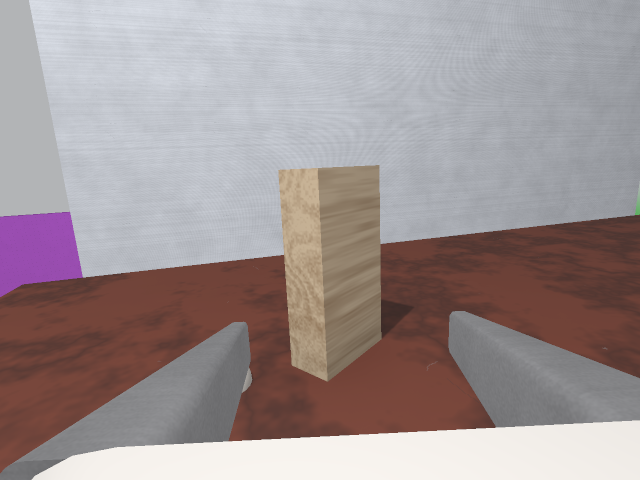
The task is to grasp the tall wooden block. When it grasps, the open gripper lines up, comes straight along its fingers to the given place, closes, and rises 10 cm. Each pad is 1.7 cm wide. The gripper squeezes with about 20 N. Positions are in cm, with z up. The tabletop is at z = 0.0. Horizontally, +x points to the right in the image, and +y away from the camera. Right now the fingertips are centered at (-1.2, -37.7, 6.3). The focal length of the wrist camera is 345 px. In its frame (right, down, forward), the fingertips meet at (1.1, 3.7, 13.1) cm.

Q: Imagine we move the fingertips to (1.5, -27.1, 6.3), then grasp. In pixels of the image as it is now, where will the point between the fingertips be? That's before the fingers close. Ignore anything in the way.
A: (375, 260)

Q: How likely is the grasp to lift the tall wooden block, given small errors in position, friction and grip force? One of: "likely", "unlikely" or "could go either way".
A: unlikely
